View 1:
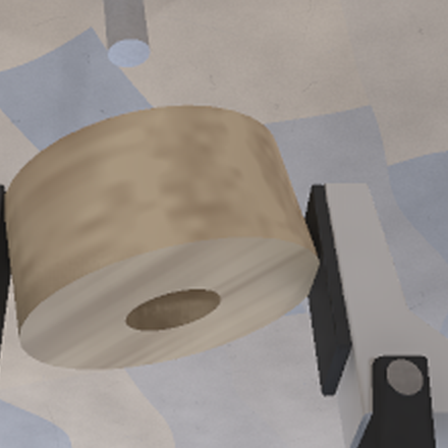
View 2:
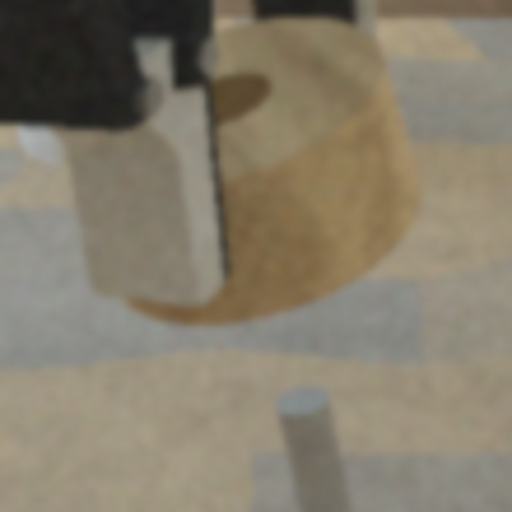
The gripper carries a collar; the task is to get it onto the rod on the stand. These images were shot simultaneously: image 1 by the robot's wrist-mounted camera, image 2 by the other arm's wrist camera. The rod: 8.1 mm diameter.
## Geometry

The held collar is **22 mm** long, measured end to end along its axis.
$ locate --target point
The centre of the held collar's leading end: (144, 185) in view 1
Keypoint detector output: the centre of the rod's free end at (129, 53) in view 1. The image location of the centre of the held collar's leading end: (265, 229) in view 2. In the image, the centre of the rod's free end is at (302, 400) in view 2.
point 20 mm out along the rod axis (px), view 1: (138, 139)
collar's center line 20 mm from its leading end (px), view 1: (171, 300)
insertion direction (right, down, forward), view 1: [-0.11, -0.73, 0.68]
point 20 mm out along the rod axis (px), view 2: (278, 285)
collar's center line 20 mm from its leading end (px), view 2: (224, 110)
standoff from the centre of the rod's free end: 29.4 mm
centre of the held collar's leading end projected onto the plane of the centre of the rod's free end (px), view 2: (301, 400)
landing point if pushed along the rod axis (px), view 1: (129, 54)
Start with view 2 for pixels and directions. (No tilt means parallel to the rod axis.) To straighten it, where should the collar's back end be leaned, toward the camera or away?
It should be leaned away from the camera.
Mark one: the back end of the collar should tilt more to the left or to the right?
right
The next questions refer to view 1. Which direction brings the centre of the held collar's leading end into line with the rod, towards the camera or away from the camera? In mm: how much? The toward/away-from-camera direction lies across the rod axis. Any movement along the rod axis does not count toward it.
towards, 0.2 mm
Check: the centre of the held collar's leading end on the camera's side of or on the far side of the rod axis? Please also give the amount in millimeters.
far side, 0.2 mm
